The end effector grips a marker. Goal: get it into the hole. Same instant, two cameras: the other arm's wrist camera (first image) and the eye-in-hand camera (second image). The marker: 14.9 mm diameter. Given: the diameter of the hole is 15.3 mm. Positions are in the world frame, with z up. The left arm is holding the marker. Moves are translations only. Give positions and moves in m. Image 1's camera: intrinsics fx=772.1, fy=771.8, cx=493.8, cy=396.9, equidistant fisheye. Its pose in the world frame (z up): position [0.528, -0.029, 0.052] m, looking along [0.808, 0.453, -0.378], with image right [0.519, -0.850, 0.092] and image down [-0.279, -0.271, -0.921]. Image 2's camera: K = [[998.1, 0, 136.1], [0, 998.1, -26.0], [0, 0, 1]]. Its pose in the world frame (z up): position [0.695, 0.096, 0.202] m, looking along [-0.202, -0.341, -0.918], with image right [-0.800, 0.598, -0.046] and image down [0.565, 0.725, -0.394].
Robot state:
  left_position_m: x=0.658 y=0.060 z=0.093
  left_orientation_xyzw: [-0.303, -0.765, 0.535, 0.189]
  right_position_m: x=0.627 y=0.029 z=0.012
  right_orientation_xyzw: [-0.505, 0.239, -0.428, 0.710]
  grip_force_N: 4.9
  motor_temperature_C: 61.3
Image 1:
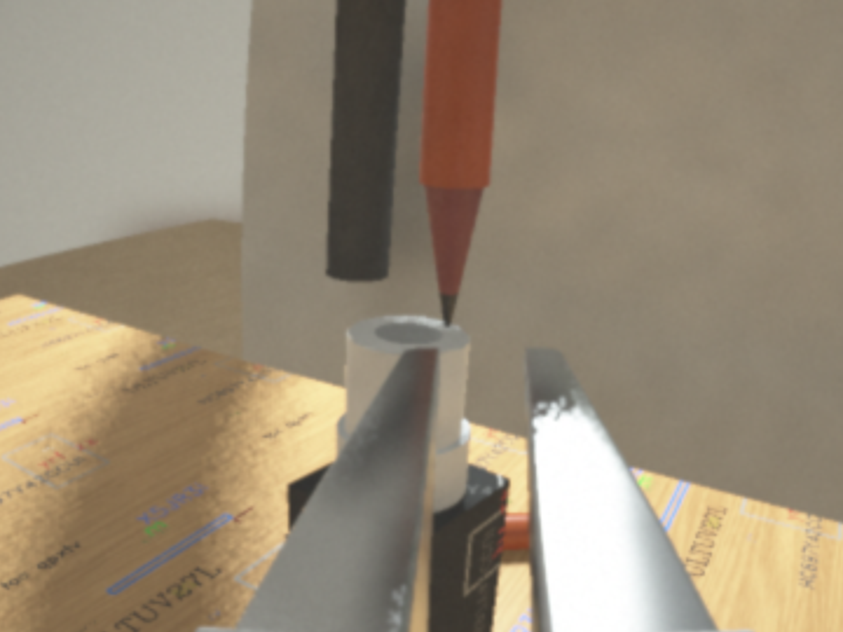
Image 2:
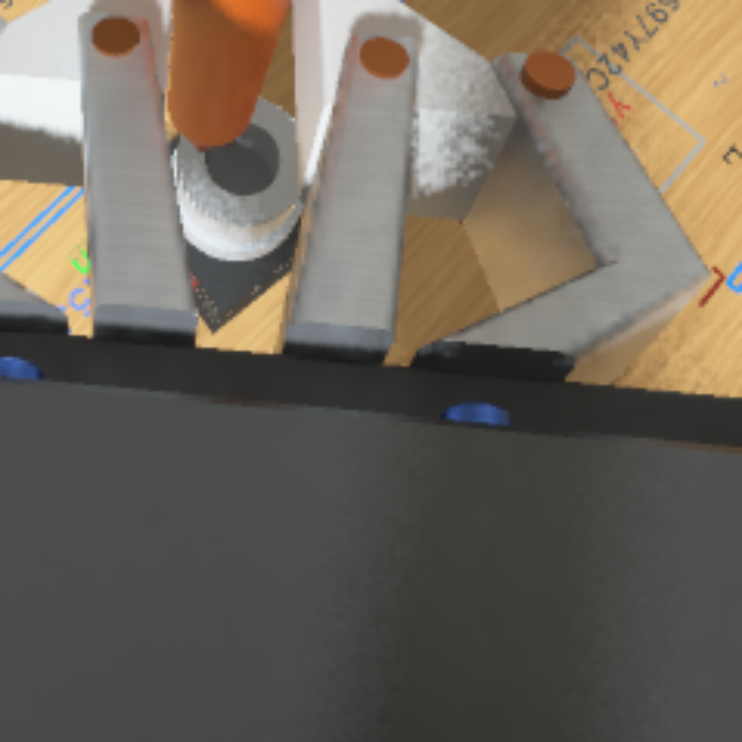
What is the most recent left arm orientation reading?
[-0.303, -0.765, 0.535, 0.189]
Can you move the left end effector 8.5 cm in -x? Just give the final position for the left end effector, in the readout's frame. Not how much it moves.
x=0.573 y=0.060 z=0.093
